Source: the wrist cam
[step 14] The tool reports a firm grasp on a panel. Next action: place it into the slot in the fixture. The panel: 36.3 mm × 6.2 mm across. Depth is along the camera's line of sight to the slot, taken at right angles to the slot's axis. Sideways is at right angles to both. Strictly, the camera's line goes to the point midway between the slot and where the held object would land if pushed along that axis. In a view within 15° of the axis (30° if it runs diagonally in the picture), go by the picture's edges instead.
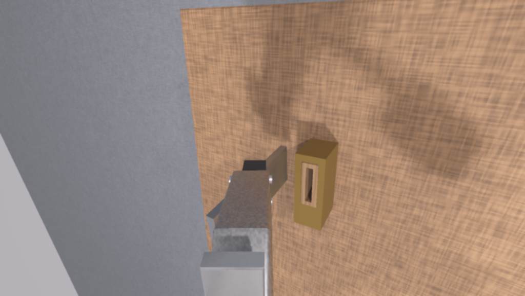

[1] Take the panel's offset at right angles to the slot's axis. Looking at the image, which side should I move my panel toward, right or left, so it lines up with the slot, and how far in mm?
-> Right, 31.1 mm
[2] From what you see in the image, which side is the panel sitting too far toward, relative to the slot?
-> The left
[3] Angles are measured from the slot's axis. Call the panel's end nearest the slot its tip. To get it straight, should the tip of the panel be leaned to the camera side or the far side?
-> Lean it 5° to the far side.
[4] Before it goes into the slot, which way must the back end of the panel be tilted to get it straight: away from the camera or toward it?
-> The back end must be tilted 5° toward the camera.
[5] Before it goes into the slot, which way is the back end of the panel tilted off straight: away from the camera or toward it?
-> The back end is tilted 5° away from the camera.
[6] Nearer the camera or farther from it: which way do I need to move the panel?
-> Farther from it.
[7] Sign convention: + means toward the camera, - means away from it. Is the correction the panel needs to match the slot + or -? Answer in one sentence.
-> The correction is -.
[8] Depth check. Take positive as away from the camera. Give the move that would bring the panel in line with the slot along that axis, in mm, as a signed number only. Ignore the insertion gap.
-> +4.5
